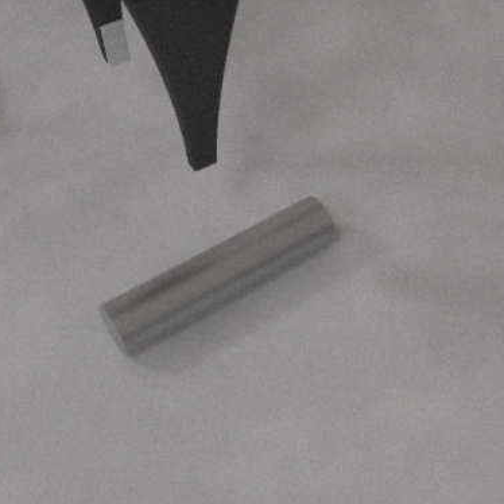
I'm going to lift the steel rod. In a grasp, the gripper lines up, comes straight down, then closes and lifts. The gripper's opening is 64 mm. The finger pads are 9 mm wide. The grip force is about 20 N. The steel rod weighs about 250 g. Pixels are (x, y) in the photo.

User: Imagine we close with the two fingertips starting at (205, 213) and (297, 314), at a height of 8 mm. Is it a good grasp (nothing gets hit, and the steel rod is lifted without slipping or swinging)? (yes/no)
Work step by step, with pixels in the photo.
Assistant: Way in: clear.
The fingers overlap it by 13 mm from their tips.
Width at the pads: 20 mm
Once gripped, the pads press on it head-on.
Weight: about 250 g
Center of mass: (222, 272), 12 mm horizontally from the middle of where it's gripped
The pads can hold that.
Answer: yes
